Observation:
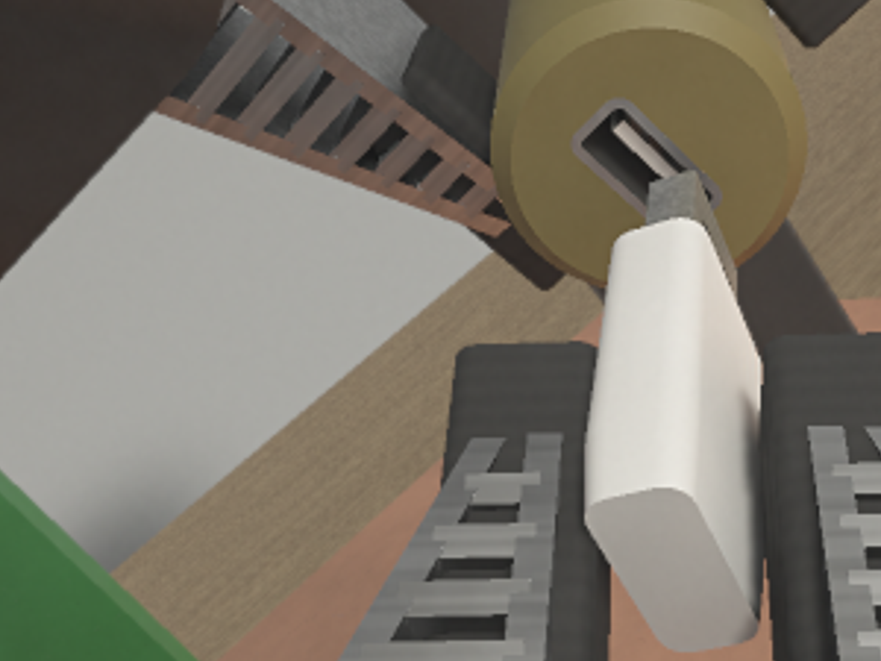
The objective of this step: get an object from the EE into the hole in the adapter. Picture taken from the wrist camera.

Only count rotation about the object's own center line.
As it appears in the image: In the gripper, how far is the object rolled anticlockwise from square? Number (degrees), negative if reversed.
19
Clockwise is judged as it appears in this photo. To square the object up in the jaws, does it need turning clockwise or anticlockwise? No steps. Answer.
clockwise
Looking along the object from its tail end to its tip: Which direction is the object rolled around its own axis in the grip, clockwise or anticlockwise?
anticlockwise
